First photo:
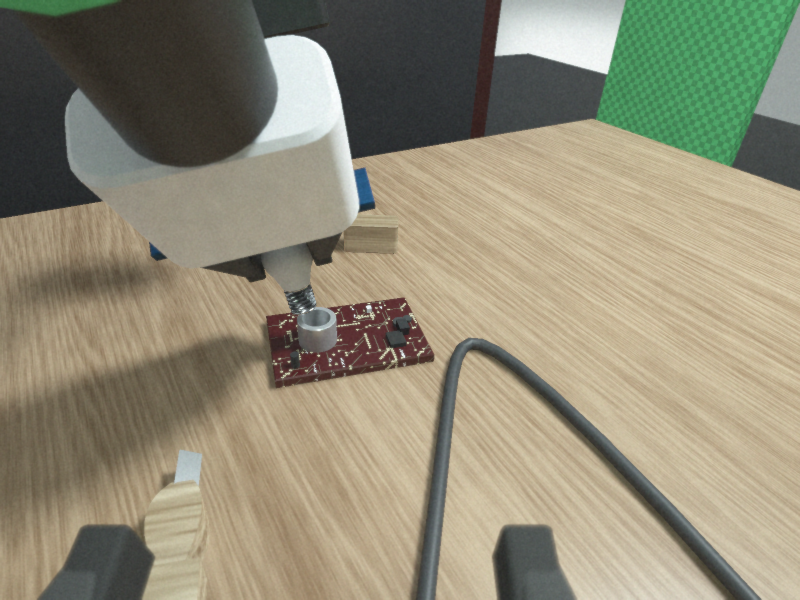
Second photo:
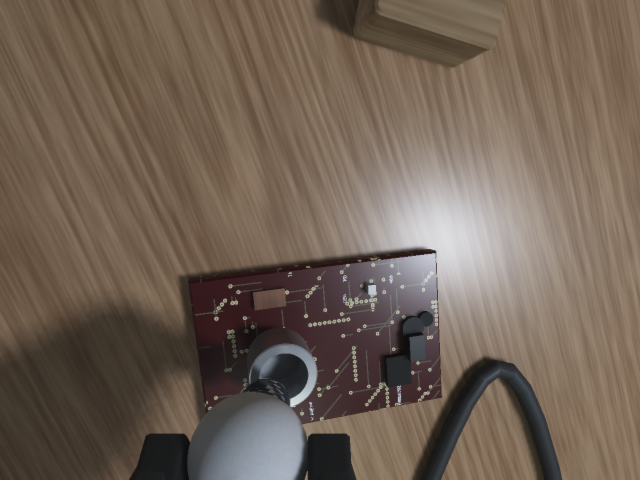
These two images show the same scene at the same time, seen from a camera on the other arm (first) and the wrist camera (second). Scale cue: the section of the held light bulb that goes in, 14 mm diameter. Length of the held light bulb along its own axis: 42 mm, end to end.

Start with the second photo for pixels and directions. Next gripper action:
Swing the held light bulb's tail end 10° right and 10° to the far side, pivoting on its leading end. Shift the held light bulb 6.4 mm right and 1.4 mm to the near side. Then push it straight in.
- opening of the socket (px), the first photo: (316, 317)
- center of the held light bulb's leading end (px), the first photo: (303, 308)
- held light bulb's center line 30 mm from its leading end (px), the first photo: (286, 255)
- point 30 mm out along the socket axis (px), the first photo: (313, 269)
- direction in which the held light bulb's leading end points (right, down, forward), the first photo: [0.18, 0.85, 0.49]
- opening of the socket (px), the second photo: (284, 377)
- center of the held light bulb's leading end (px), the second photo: (266, 401)
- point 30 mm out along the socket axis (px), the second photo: (300, 433)
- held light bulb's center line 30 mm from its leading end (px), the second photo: (249, 456)
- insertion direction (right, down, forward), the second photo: [-0.20, -0.14, 0.97]
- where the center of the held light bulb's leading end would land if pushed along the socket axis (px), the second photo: (263, 387)
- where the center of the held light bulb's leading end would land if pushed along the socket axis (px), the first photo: (305, 321)

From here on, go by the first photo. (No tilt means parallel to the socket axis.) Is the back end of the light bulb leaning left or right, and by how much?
Left, 12°

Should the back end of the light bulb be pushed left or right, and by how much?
Right, 12°
